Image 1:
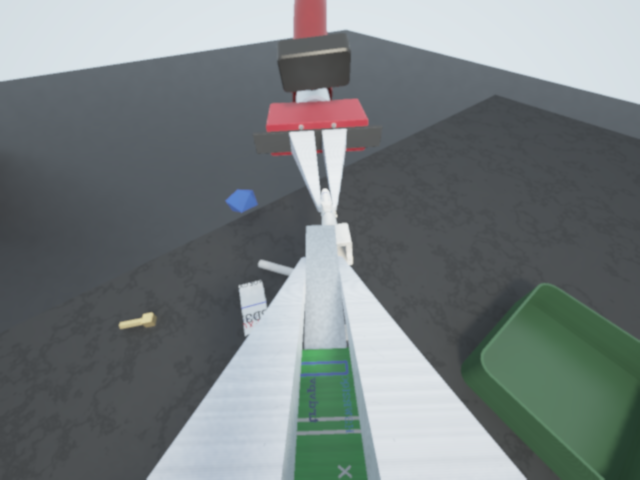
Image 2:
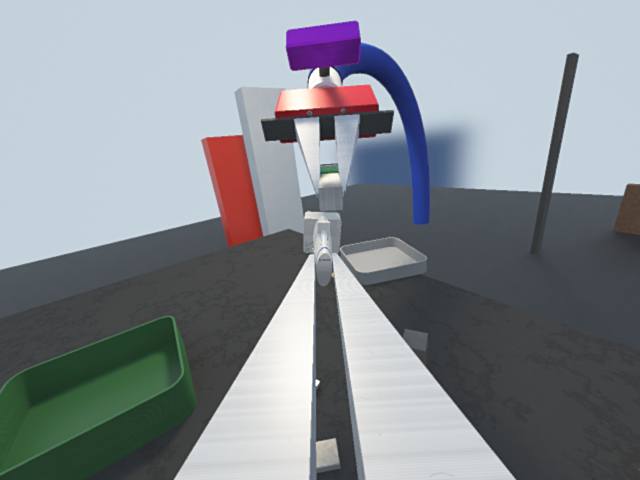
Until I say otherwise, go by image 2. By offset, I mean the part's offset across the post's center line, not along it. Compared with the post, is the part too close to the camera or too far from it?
Too far
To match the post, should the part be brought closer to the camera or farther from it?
Closer
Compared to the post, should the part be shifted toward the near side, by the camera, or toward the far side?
Toward the near side, 20.5 mm.
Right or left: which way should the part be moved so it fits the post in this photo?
right
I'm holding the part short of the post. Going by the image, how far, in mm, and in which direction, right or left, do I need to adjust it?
6.2 mm, right
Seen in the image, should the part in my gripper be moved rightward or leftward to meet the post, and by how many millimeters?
Rightward, 6.2 mm
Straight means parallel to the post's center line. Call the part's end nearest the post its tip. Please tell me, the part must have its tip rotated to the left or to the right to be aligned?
To the right.
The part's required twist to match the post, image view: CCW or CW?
CCW
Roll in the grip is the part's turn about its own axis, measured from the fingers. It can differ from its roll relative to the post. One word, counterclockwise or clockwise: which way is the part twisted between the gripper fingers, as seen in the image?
clockwise
